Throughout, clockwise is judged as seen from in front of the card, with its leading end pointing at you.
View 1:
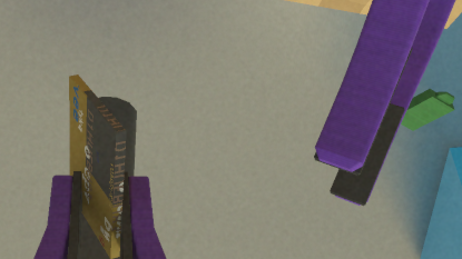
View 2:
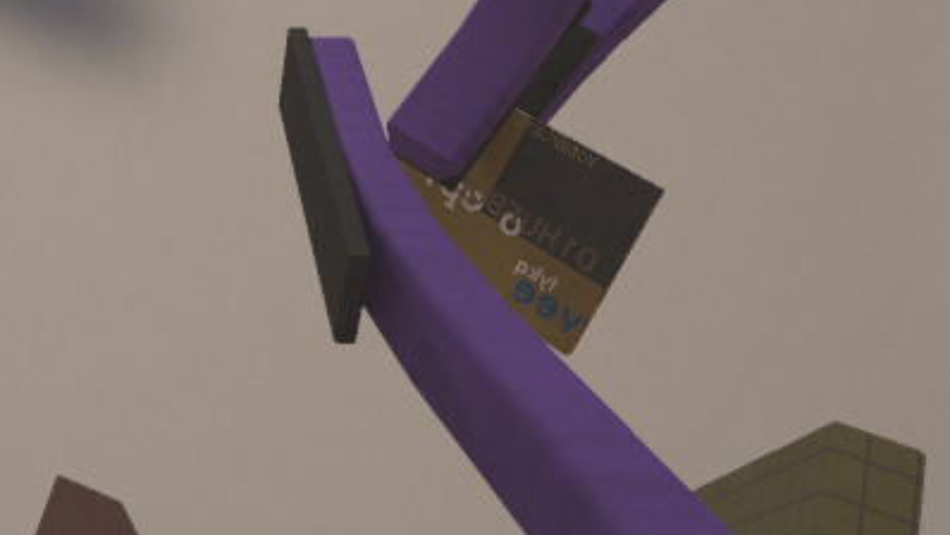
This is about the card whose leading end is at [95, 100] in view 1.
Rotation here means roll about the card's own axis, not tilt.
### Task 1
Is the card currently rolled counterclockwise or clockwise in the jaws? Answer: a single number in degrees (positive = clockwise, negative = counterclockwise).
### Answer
-24
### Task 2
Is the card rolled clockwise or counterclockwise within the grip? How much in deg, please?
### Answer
24° counterclockwise
